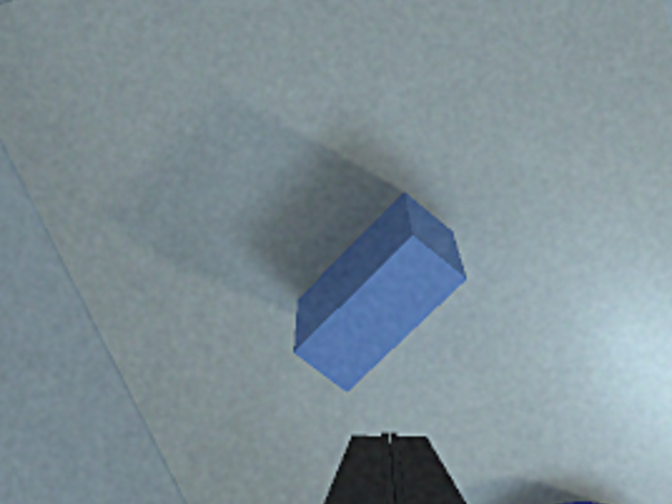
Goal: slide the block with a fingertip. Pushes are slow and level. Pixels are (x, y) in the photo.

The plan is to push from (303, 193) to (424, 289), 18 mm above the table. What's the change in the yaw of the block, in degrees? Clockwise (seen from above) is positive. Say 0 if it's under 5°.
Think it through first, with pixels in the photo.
In the photo, it goes mostly right.
The center of mass is at (376, 290).
The push's line passes above the center of mass.
Pushing right, above the center of mass, turns it clockwise.
Answer: 49
